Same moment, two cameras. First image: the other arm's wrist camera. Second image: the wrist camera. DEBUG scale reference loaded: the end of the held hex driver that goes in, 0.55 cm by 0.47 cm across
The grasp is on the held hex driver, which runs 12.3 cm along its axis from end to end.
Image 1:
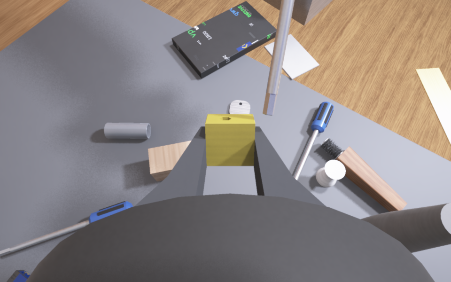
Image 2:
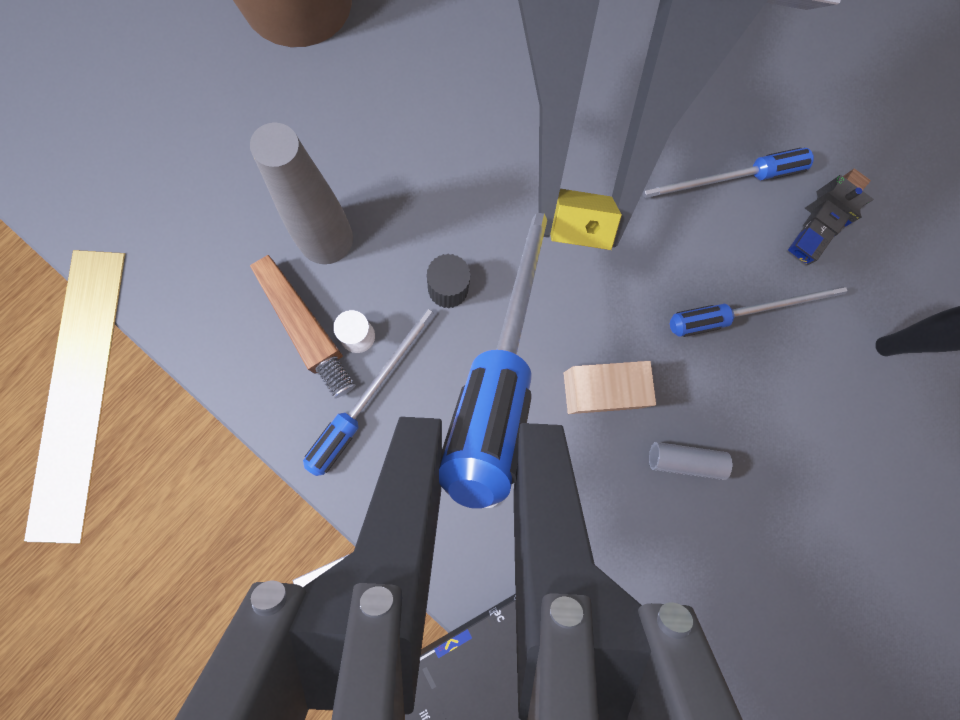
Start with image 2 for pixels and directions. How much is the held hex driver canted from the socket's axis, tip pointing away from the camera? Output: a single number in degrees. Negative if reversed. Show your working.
Tip at (539, 218)
50 mm back along its center line: (520, 294)
If it were straight, that would be at (549, 275)
The difference has a component of 11.3 px farther from the camera
At about 3.1 px/mm, that's 11.3 / 3.1 = 3.6 mm
Its rear end leans asin(3.6 / 50) = 4° that way, so its tip points closer to the camera
Answer: -4

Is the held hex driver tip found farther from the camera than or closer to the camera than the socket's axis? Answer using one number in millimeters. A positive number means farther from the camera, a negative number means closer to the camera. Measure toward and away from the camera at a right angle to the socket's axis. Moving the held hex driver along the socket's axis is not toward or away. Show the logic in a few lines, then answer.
Image 2: tip at (539, 218), socket at (592, 227)
Image 1: tip at (268, 114), socket at (225, 118)
Let g be the gap along the axis, d the offset away from image 2's camera, and s the offset to the right in image 2
s ≈ -17.4 mm
In image 2 it looks -10.3 mm out along the axis: 0.36 g + 0.93 d + 0.1 s = -10.3
In image 1 it looks 1.8 mm out along the axis: 0.95 g + 0.28 d - 0.14 s = 1.8
Solving: g = 2.3 mm, d = -10.1 mm
Answer: -10.1

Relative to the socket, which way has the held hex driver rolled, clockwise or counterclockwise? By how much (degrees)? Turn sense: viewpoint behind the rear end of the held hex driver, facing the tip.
counterclockwise, 6 deg

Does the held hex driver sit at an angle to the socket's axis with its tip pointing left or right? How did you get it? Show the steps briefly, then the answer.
Tip at (539, 218)
50 mm back along its center line: (520, 294)
If it were straight, that would be at (549, 275)
The difference has a component of 33.0 px left
At about 3.42 px/mm, that's 33.0 / 3.42 = 9.6 mm
Its rear end leans asin(9.6 / 50) = 11° that way, so its tip points right
Answer: right

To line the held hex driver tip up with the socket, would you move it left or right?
right

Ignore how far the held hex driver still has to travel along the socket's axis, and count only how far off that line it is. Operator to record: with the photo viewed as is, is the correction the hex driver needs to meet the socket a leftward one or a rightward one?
Rightward

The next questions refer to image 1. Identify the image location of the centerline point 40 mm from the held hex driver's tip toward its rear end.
(283, 24)

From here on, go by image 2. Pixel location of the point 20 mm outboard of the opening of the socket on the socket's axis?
(600, 247)

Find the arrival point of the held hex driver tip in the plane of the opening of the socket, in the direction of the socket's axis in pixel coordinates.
(539, 216)

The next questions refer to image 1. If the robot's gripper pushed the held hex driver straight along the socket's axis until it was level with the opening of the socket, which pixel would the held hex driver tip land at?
(267, 119)

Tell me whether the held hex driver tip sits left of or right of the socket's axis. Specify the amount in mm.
right, 20.2 mm
